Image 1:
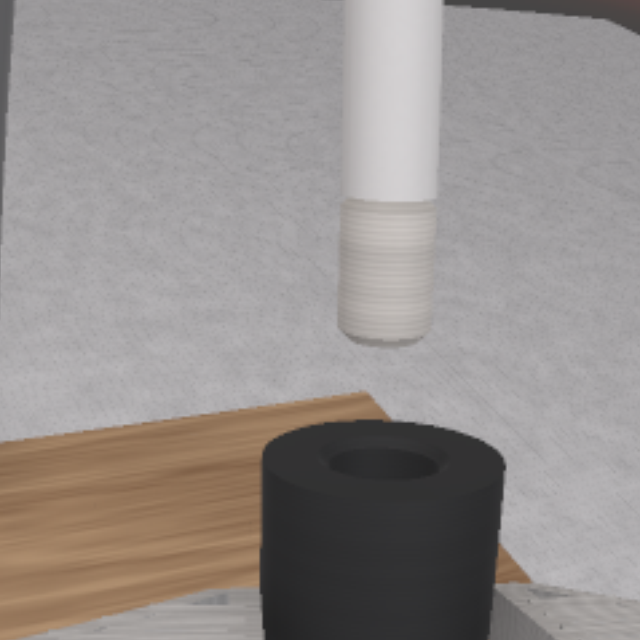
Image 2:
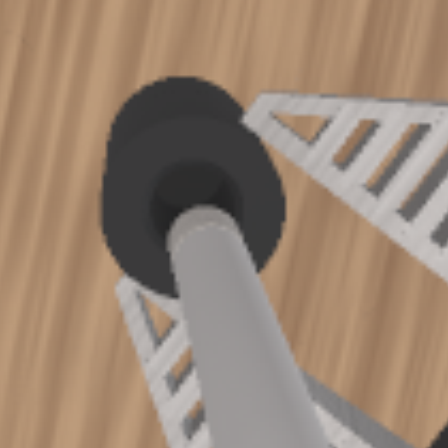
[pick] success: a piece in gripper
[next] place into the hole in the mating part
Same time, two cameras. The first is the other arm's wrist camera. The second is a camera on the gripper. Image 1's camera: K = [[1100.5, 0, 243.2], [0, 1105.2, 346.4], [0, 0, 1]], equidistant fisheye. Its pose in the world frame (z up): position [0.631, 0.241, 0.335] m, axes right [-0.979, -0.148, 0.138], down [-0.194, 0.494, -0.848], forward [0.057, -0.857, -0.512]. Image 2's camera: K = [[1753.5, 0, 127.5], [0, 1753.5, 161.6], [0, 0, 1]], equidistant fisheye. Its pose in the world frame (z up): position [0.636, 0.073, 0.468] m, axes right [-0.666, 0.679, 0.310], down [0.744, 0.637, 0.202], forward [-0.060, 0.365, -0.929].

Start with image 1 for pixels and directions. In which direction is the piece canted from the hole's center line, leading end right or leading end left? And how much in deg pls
0°
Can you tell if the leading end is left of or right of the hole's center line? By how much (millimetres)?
left, 1 mm
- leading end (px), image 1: (383, 338)
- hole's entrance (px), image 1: (383, 456)
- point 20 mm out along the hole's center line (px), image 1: (392, 238)
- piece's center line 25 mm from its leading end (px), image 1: (392, 47)
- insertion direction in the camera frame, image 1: [-0.01, 0.97, 0.24]
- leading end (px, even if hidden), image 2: (204, 240)
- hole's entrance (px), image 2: (192, 209)
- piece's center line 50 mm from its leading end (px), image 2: (242, 359)
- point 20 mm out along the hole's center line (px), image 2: (198, 240)
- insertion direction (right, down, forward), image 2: [0.01, -0.14, 0.99]
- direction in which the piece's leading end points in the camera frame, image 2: [-0.02, -0.16, 0.99]
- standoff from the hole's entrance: 11 mm
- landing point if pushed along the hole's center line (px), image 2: (200, 222)
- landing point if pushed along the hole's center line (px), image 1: (378, 462)
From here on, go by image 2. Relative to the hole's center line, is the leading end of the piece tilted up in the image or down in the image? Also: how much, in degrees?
up, 1°
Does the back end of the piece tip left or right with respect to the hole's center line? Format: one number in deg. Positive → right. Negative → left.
+2
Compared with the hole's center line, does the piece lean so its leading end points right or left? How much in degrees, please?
left, 2°
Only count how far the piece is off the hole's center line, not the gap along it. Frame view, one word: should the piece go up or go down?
up
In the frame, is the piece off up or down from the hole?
down
